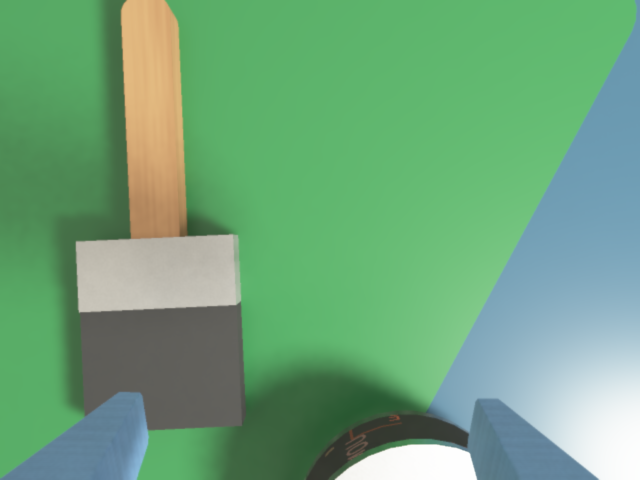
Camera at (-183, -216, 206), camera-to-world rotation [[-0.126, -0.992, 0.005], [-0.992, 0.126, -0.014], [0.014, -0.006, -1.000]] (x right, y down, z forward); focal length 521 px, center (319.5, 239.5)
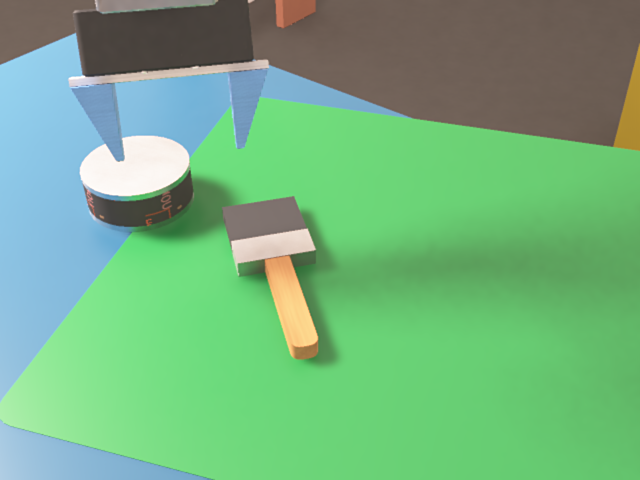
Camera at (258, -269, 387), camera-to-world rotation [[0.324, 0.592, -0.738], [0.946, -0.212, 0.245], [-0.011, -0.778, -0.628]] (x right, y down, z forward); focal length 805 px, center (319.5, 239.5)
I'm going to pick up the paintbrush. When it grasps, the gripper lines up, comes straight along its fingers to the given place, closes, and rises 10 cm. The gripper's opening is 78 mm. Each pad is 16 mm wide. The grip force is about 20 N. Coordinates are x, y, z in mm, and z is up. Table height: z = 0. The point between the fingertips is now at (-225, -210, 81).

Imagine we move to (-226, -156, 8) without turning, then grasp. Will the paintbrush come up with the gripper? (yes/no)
yes

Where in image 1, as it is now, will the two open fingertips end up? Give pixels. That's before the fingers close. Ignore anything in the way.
(65, 373) and (273, 377)

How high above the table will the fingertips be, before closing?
8 mm
